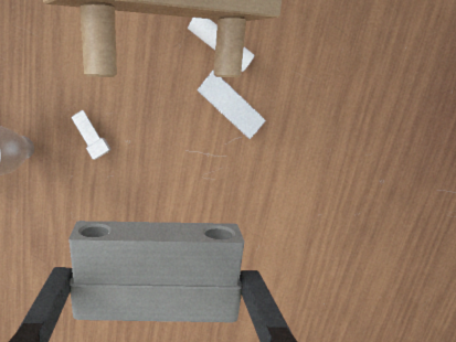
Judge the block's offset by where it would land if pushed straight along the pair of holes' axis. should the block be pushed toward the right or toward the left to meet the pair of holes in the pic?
toward the left
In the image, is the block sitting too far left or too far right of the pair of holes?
Right
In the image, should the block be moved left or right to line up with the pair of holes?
Left
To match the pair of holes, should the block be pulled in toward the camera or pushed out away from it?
Pulled in
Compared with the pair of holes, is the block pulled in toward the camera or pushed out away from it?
Pushed out
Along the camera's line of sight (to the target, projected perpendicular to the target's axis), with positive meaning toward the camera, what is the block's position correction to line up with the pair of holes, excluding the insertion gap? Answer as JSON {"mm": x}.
{"mm": 2.0}
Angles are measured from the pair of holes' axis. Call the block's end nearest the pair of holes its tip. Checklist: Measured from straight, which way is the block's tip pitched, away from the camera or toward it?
The tip is pitched 4° toward the camera.
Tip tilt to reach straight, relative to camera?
4° away from the camera.
